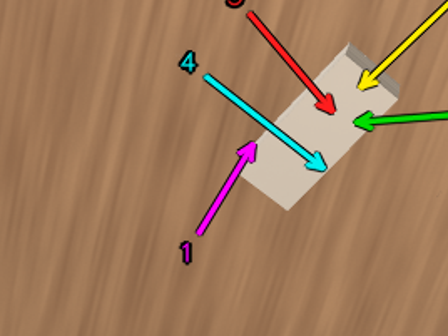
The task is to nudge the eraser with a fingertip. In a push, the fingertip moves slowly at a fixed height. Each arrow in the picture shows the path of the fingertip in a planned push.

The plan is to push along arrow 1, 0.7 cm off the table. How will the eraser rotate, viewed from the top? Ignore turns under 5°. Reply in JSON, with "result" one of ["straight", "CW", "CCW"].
{"result": "CW"}
